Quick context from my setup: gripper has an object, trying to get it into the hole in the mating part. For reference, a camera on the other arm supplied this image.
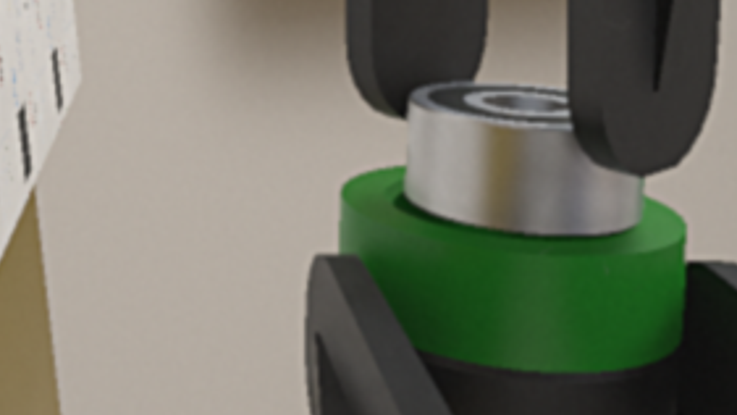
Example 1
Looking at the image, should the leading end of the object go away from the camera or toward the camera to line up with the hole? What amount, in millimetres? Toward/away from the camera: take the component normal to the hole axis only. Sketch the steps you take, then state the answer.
Leading end at (520, 200), hole at (507, 204)
Gap along the axis ≈ 1.6 mm
Pushed straight in, it lands at (520, 215)
Its miss has a component of 9.7 px toward the camera
Scale that way ≈ 2.5 px/mm
Offset = 9.7 / 2.5 = 3.9 mm
Answer: Away, 3.9 mm
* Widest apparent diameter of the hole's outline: 236 px
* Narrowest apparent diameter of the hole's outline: 58 px
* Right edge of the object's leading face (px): (642, 213)
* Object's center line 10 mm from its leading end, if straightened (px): (525, 104)
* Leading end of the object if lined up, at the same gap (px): (508, 189)
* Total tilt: 0°
